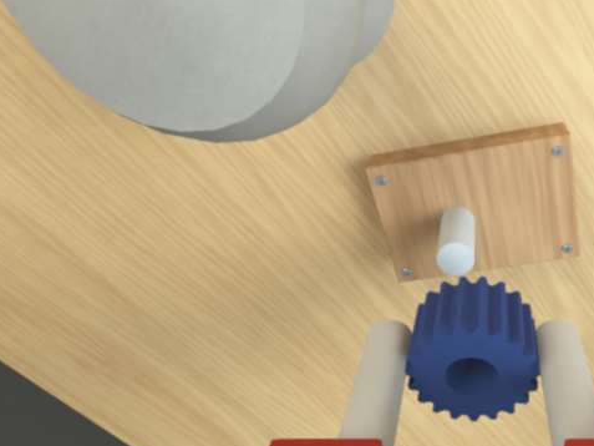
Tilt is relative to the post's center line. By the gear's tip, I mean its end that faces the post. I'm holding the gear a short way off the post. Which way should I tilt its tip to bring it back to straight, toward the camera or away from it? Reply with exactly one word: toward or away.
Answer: away
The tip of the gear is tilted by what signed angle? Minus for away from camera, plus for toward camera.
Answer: +2.4°
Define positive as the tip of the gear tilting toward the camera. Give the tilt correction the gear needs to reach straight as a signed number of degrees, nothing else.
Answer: -2.4
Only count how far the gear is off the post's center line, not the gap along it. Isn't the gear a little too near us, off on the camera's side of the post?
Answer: No
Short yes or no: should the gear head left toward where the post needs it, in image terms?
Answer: Yes
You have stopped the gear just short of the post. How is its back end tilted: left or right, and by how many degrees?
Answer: Left, 2.1°
